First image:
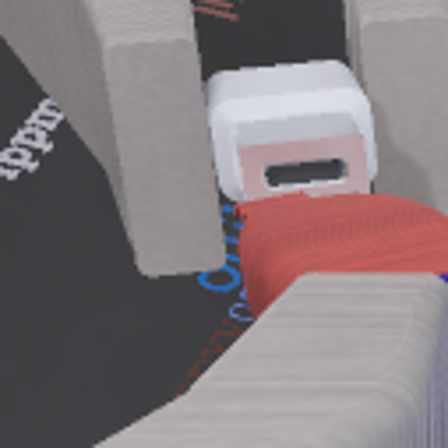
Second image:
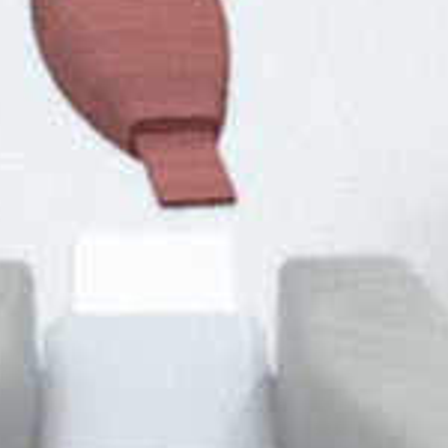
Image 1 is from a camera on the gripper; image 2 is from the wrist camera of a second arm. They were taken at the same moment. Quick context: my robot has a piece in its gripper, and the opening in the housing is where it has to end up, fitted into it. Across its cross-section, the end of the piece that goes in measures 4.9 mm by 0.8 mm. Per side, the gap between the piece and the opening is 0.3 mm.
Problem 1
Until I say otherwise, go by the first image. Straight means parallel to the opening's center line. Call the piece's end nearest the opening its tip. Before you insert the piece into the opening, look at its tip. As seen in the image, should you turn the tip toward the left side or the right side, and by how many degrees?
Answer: The right side, 9 degrees

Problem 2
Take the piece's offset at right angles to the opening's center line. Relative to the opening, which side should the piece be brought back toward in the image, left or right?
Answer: Right

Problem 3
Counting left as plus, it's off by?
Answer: 3.0 mm
